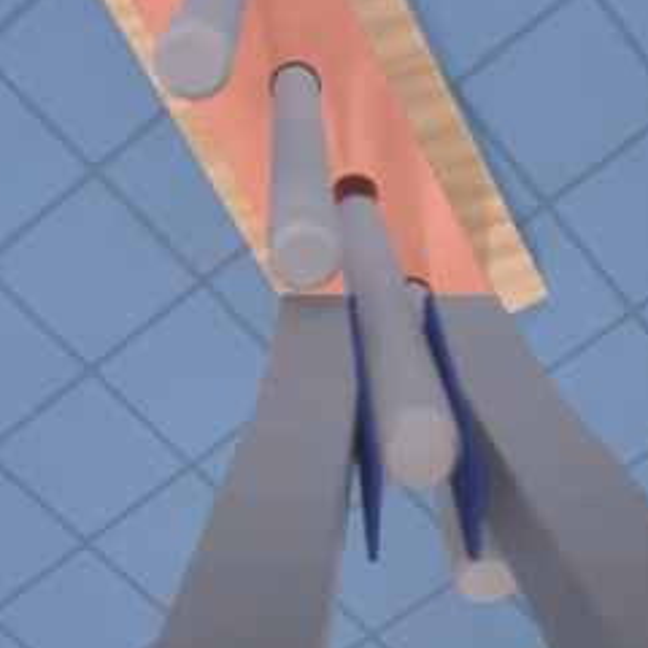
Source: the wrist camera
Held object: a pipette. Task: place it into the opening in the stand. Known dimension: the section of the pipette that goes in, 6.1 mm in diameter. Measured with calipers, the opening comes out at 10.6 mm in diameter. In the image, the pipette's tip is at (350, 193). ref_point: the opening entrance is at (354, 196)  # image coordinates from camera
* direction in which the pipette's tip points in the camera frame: [-0.02, -0.20, 0.98]
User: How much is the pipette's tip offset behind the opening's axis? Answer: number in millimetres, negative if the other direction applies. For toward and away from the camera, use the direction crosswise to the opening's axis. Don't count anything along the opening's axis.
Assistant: -3
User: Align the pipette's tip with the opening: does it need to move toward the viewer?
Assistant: no
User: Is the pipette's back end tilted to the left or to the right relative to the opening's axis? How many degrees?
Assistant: right, 1 degree
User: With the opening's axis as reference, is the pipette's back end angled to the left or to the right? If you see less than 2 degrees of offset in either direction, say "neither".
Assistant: neither
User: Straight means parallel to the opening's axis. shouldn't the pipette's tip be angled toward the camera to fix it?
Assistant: yes
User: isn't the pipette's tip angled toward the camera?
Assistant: no
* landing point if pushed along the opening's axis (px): (349, 186)
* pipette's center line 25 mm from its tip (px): (361, 233)
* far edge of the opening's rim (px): (359, 219)
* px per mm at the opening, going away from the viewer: 4.3
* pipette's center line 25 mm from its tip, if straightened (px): (361, 246)
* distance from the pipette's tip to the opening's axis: 3 mm
